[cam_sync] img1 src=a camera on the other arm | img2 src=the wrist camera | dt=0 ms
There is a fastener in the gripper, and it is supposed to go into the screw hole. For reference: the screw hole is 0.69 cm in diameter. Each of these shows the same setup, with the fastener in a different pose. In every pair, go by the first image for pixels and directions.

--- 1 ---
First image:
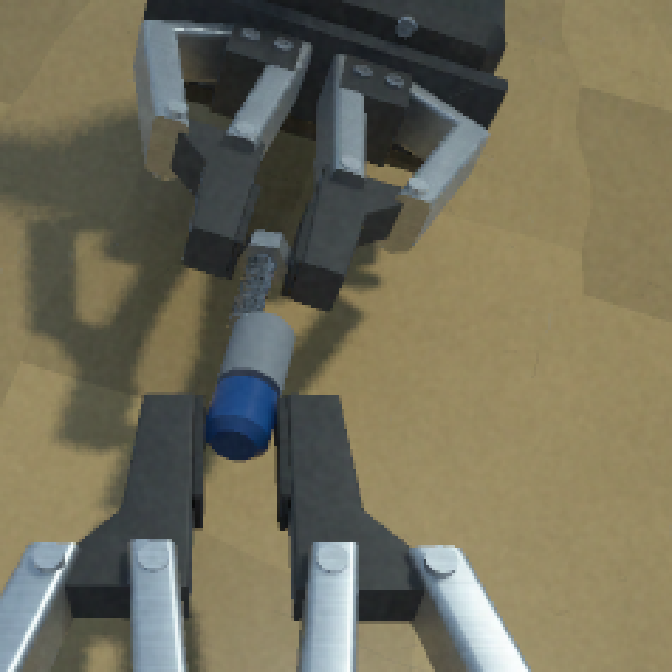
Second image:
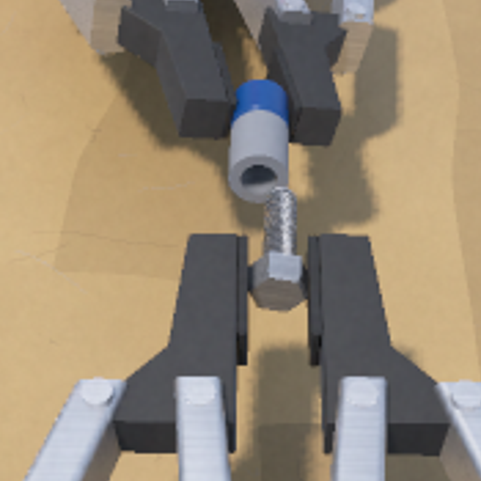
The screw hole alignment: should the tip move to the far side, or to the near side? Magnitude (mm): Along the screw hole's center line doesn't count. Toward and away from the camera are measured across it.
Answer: Near side, 1.9 mm
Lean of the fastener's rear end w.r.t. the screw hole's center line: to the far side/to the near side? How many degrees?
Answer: Far side, 3°
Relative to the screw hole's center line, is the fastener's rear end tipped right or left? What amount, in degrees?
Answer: Right, 1°
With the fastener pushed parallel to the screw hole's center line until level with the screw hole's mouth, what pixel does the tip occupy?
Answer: [239, 336]

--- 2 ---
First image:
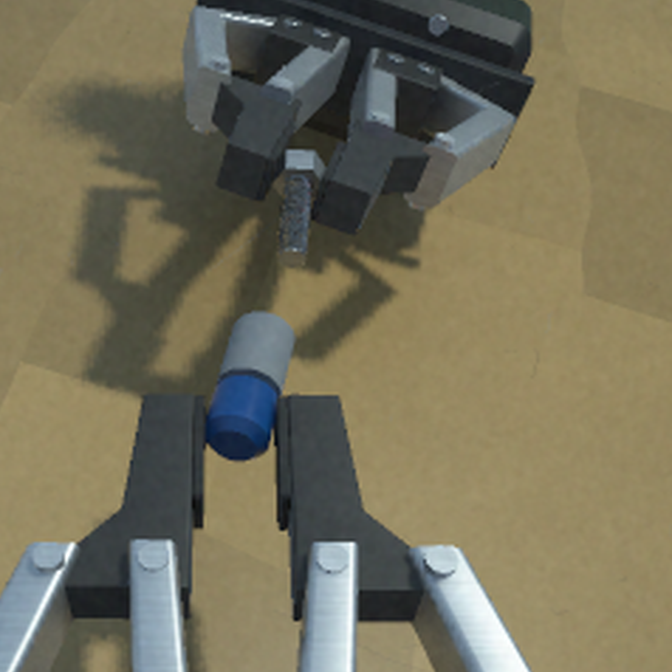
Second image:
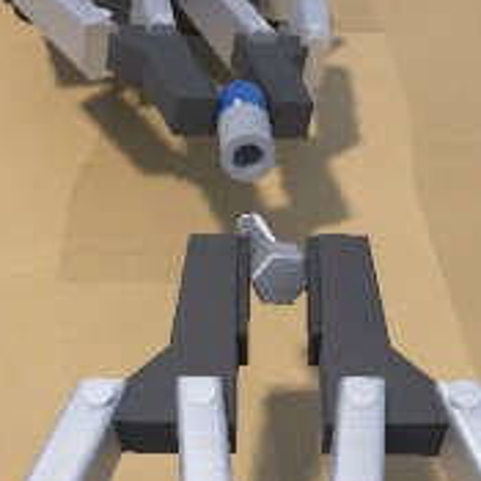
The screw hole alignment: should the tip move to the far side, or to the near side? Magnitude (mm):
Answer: Near side, 1.1 mm
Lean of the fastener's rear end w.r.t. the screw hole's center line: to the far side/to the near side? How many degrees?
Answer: Near side, 12°
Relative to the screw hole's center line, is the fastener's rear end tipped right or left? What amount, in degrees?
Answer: Left, 8°
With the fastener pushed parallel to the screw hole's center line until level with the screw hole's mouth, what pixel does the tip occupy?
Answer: [269, 341]

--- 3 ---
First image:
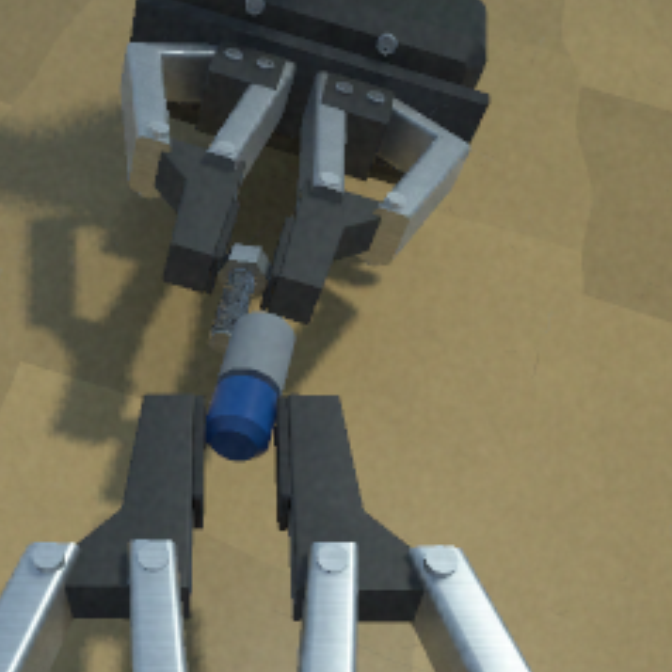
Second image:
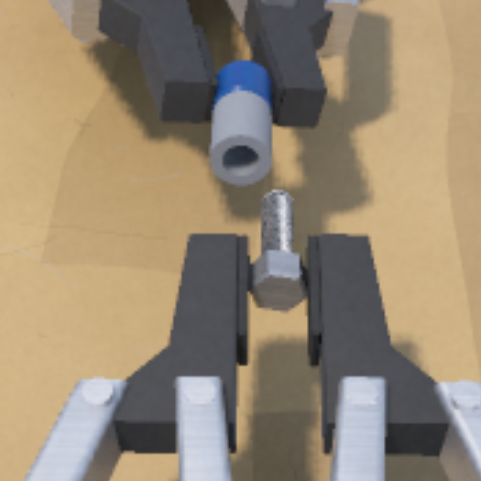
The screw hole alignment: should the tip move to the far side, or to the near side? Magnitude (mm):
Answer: Near side, 7.4 mm
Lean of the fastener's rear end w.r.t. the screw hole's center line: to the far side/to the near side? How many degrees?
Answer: 0°
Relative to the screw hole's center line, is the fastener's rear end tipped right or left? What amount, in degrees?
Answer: 0°
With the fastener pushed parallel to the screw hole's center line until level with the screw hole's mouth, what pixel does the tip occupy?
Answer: [219, 353]
